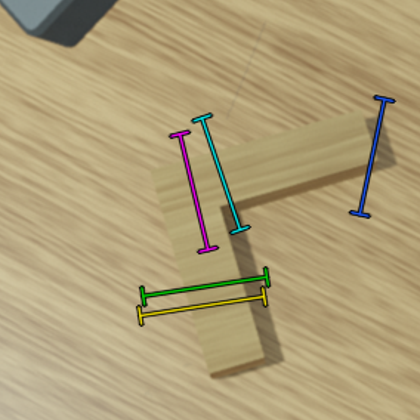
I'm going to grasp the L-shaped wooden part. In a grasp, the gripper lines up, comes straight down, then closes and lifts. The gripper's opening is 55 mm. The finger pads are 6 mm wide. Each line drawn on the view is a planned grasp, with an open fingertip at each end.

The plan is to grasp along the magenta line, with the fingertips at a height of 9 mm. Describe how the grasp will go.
A finger hits the L-shaped wooden part on the way in.
